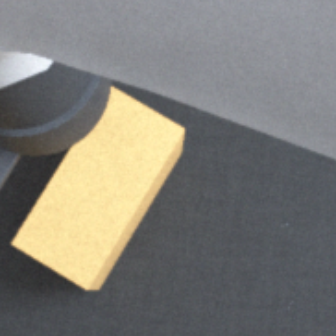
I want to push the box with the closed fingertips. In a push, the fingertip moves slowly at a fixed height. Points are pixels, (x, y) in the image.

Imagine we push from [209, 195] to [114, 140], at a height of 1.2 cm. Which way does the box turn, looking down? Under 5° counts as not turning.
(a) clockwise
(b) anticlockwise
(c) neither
b
